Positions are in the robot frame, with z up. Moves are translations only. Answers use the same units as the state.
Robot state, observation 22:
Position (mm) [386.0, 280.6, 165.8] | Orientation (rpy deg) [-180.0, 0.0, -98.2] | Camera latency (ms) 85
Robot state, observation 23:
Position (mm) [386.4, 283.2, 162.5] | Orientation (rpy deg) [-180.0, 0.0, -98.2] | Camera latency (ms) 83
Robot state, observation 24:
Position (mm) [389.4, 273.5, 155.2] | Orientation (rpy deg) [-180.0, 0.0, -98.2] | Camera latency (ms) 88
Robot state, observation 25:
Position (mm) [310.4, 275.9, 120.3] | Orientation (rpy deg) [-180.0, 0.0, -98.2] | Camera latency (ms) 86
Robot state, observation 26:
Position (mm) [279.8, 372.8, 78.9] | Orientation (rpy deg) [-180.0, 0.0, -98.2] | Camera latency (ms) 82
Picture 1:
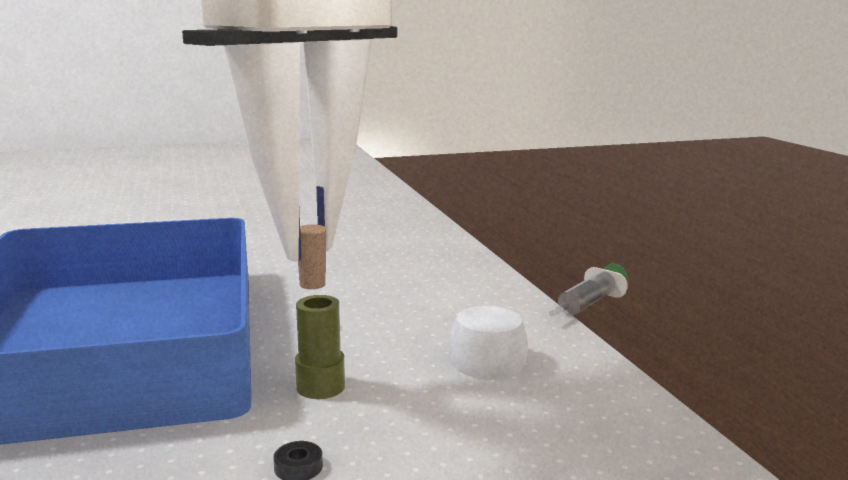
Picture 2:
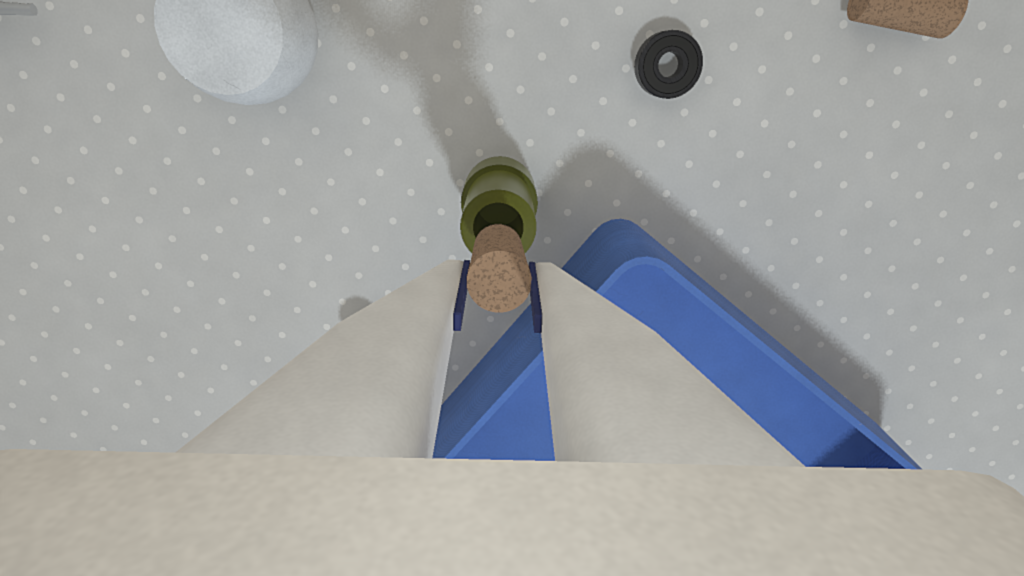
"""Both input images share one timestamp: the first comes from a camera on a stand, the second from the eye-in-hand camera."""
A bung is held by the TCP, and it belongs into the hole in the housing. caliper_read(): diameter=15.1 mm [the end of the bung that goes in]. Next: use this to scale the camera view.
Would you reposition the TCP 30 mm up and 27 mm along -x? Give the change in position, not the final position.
[-27.0, 0.0, 30.0]
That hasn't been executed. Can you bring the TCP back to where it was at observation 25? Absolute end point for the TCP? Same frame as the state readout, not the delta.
[310.4, 275.9, 120.3]
